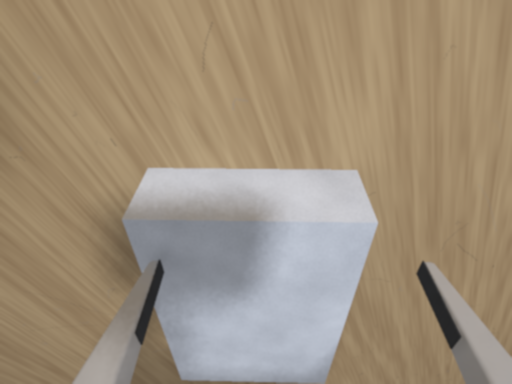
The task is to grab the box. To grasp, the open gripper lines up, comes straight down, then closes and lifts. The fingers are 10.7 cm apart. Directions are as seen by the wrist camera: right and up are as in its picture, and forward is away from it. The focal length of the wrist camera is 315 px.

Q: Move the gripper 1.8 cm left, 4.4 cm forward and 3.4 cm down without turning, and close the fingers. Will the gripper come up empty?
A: No

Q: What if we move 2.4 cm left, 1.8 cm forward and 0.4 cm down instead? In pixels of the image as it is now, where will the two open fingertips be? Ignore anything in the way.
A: (125, 264) and (348, 265)
